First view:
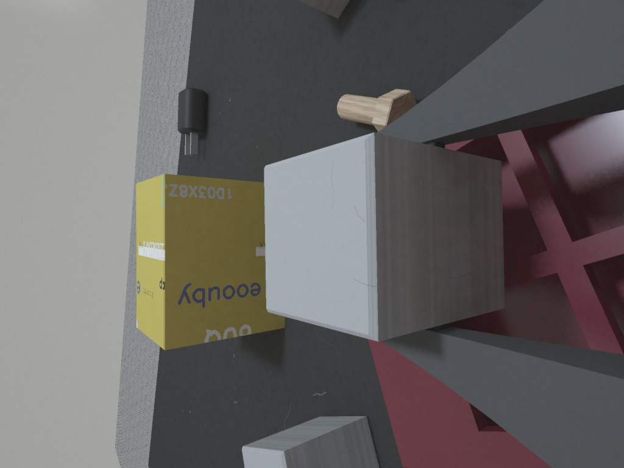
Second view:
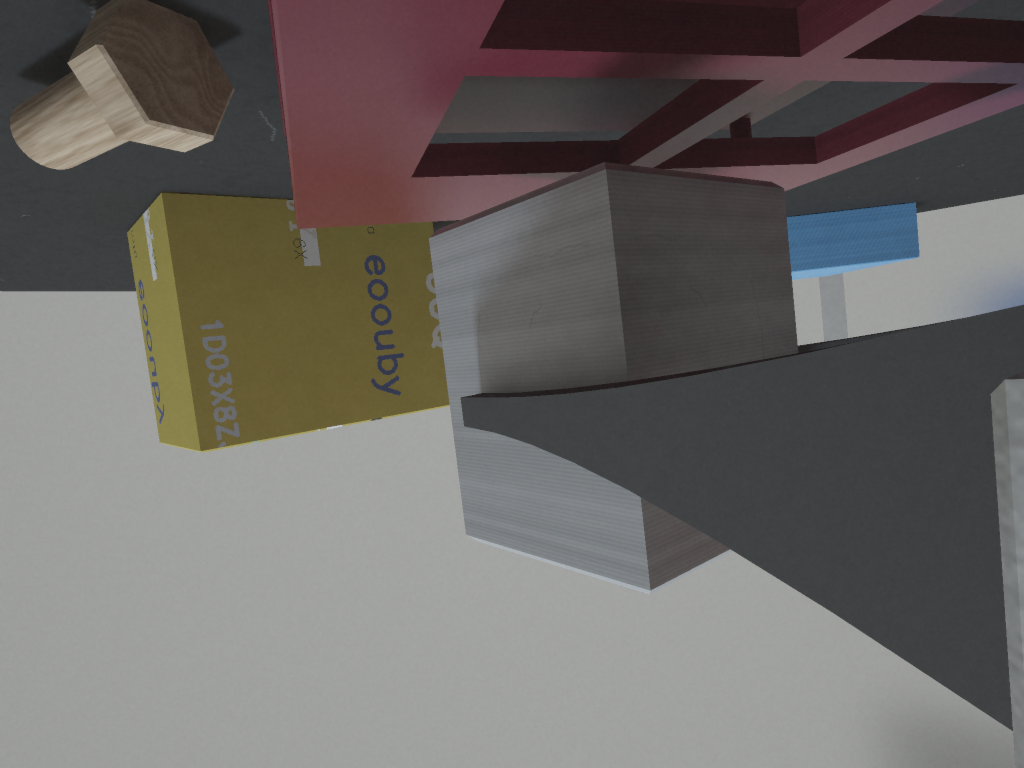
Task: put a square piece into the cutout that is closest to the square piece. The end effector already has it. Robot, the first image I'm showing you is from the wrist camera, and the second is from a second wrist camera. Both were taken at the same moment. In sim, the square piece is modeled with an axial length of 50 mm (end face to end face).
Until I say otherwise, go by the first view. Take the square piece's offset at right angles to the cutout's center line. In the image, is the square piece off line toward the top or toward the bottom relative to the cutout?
Toward the bottom
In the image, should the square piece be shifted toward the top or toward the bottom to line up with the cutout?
Toward the top
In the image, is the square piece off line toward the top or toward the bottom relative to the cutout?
Toward the bottom
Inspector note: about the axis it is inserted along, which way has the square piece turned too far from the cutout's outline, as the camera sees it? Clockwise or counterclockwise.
clockwise
